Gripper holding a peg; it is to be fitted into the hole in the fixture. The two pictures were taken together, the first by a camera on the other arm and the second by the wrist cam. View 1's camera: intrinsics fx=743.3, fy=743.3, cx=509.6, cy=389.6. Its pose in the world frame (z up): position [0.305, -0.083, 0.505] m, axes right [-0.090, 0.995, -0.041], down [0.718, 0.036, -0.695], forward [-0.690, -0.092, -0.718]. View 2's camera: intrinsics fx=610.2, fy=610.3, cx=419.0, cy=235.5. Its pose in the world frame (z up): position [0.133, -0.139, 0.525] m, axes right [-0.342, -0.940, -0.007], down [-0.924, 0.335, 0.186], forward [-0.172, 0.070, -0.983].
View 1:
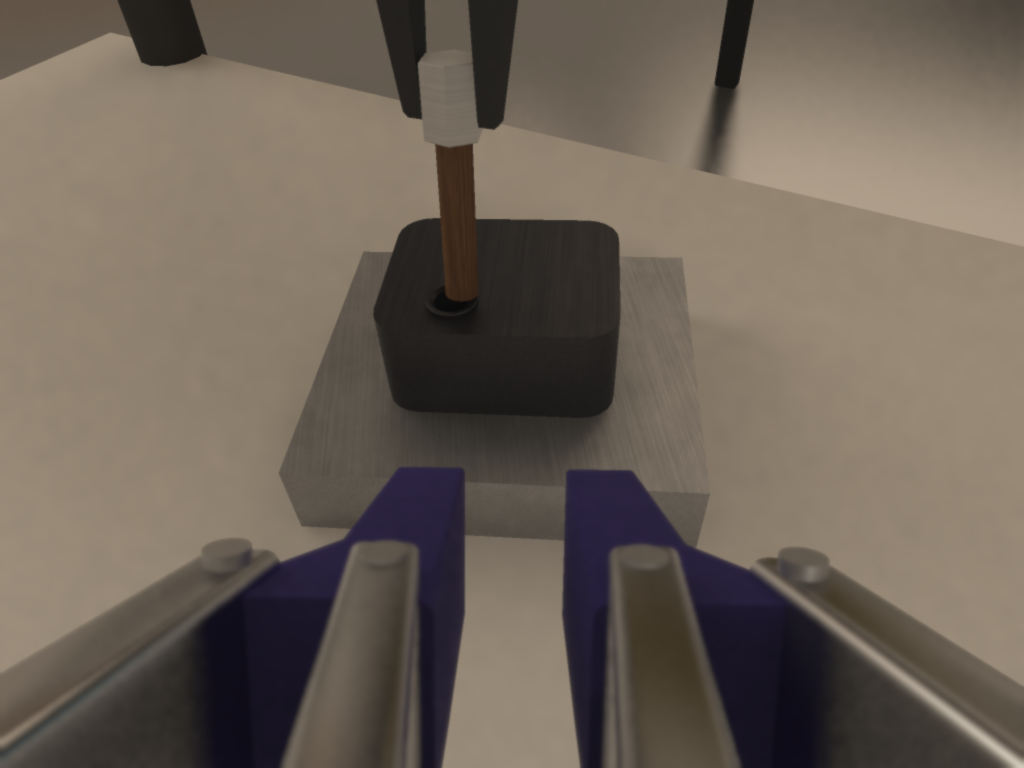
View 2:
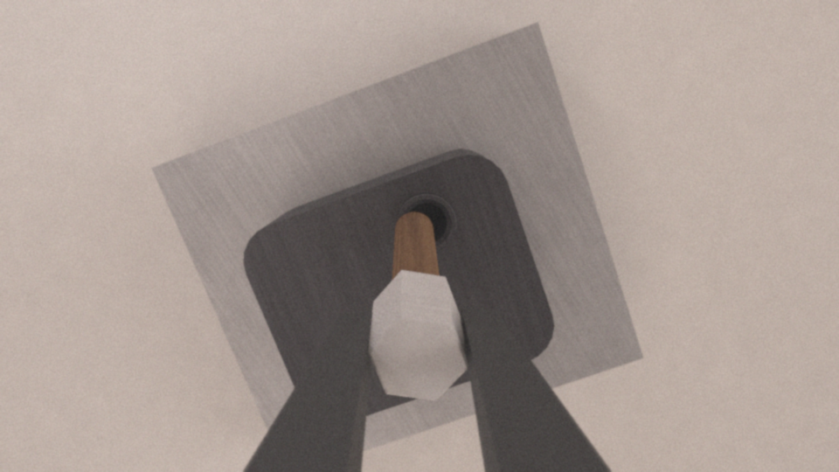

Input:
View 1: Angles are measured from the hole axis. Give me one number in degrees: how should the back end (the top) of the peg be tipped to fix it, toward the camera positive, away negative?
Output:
+7°
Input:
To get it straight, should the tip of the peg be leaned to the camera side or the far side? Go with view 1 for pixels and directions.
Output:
Lean it 7° to the far side.
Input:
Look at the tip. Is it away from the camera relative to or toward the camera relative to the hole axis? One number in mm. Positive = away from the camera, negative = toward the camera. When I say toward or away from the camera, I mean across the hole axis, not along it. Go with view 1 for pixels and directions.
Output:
-0.7
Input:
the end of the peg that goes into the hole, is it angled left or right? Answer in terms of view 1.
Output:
left
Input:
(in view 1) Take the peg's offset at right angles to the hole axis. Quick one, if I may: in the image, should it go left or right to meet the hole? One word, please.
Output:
left
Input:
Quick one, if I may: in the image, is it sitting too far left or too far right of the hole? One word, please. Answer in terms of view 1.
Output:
right
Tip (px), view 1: (462, 292)
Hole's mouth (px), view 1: (451, 298)
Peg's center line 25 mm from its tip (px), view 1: (458, 226)
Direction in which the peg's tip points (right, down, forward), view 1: [0.01, 0.78, 0.62]
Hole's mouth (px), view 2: (426, 224)
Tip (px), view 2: (414, 230)
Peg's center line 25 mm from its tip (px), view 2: (415, 259)
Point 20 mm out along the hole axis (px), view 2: (426, 236)
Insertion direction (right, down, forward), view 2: [0.01, -0.19, 0.98]
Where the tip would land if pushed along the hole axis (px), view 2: (414, 228)
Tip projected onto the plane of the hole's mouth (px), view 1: (462, 298)
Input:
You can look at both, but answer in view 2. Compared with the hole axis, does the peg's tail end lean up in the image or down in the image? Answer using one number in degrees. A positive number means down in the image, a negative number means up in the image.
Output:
+8
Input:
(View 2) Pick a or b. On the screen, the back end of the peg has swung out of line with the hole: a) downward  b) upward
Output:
a
